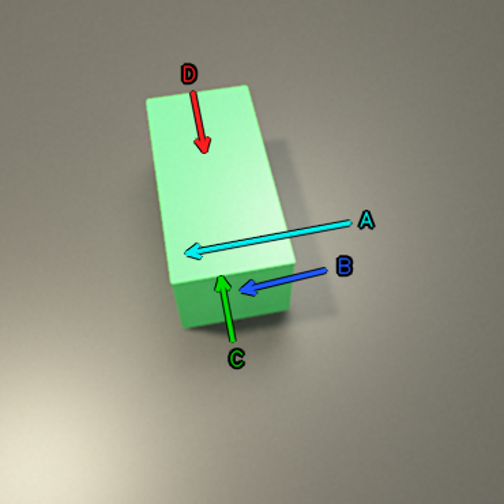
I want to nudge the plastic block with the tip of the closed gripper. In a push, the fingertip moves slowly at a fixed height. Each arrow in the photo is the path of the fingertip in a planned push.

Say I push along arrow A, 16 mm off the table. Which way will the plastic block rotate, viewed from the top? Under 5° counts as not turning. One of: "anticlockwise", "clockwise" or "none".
clockwise
